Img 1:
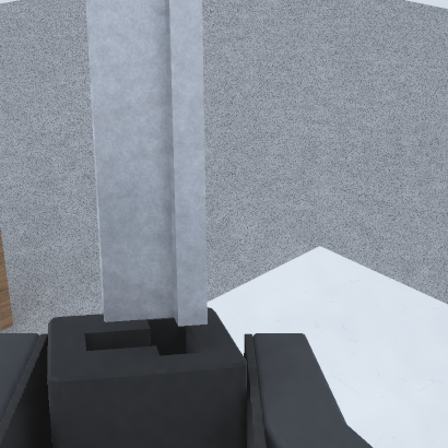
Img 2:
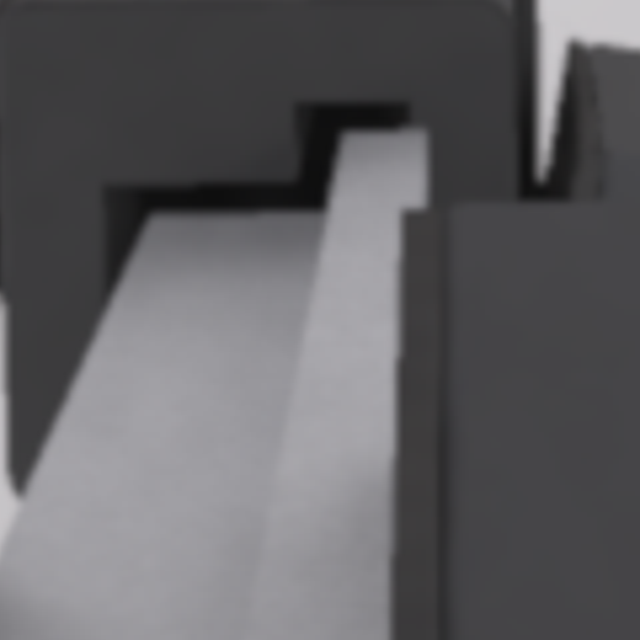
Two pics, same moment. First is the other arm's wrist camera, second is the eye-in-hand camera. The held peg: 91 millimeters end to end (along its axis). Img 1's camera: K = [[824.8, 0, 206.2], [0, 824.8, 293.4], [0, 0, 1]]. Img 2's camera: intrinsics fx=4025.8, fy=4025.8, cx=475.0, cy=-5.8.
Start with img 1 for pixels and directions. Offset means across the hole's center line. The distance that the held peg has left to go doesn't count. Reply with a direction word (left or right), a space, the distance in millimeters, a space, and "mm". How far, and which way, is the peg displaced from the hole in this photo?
right 1.6 mm
